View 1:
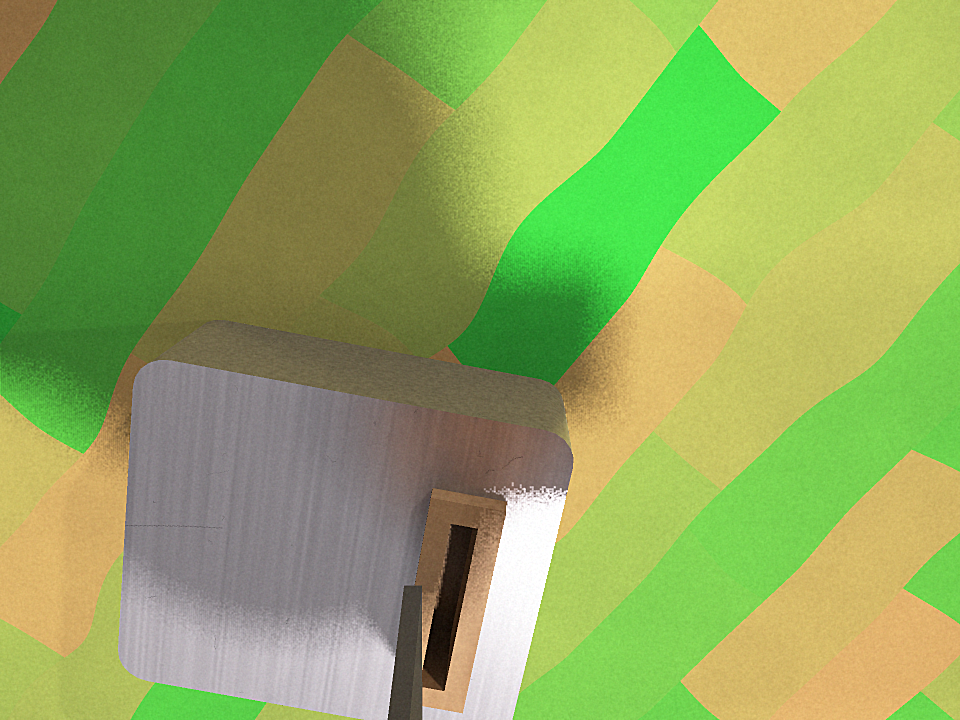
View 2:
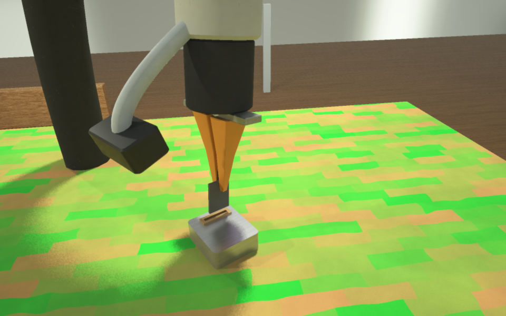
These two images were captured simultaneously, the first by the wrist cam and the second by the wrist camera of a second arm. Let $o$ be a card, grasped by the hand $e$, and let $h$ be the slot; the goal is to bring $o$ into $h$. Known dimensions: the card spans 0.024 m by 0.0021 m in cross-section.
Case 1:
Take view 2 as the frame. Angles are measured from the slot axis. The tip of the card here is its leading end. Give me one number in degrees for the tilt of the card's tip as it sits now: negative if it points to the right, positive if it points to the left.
+4°

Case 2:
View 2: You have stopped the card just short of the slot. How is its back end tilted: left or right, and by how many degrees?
Right, 4°

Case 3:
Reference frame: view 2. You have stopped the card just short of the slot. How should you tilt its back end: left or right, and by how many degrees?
Left, 4°

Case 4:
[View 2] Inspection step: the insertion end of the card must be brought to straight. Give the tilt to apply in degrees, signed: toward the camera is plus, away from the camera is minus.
-6°

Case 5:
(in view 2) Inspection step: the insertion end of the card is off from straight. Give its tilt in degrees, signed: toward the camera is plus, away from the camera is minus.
6°

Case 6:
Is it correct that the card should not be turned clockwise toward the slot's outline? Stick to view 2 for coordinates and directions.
No

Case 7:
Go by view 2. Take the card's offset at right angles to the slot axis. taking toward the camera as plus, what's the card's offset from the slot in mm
+1.6 mm

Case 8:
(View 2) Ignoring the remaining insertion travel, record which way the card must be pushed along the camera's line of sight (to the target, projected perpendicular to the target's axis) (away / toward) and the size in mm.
Away, 1.6 mm

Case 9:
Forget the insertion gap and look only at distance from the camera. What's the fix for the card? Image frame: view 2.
Move it away from the camera.

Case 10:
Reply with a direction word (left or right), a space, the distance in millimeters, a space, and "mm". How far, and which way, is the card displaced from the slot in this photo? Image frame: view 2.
right 3.8 mm

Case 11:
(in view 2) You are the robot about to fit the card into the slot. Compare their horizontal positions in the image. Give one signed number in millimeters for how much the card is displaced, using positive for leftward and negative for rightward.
-3.8 mm

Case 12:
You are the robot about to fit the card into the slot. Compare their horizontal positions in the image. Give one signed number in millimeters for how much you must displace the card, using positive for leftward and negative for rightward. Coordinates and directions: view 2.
+3.8 mm
